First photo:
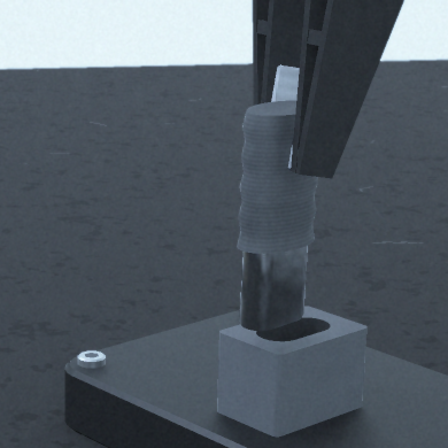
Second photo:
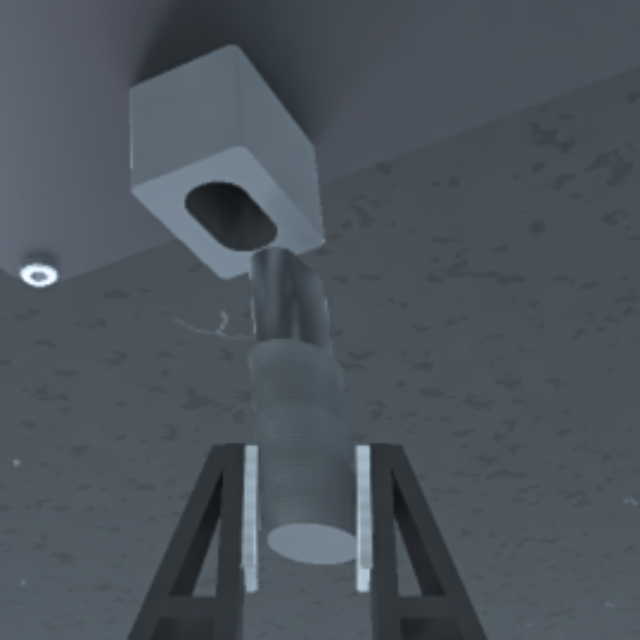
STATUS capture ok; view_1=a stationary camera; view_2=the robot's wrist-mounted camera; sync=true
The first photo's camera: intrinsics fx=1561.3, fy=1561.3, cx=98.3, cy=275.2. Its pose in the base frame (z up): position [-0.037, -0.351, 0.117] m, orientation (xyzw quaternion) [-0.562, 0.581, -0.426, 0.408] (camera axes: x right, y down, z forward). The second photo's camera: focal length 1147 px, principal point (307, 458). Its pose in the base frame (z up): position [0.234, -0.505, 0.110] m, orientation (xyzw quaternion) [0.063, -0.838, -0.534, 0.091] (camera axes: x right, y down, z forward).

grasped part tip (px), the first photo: (271, 320)
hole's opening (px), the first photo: (293, 329)
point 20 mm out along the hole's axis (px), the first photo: (298, 216)
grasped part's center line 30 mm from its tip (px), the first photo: (281, 143)
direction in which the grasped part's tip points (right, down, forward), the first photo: [-0.02, 0.95, 0.31]
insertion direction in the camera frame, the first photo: [0.00, 0.95, 0.31]
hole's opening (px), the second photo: (232, 218)
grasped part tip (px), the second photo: (287, 273)
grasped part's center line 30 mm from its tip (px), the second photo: (310, 496)
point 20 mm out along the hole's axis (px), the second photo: (242, 364)
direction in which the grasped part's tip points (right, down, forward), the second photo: [-0.09, -0.90, 0.42]
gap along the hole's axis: 4 mm
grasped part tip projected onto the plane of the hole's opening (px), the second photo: (284, 245)
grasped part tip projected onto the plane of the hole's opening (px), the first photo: (270, 344)

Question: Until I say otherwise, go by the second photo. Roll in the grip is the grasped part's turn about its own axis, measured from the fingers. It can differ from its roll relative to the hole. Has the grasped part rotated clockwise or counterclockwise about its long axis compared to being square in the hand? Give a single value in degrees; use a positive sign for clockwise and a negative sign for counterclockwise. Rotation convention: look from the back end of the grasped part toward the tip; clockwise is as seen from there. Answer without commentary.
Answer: -29

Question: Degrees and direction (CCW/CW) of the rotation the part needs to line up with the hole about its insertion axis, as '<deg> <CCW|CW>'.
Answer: 4 CW

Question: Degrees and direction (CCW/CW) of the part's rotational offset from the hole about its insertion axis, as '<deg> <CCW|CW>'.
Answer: 4 CCW

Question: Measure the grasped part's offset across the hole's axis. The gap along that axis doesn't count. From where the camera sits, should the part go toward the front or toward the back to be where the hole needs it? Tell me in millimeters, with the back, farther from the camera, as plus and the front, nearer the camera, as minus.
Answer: -6 mm

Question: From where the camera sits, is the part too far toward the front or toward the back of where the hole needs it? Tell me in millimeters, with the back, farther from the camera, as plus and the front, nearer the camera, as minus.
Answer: +6 mm

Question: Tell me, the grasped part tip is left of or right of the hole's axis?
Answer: right

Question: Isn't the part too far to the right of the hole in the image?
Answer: Yes
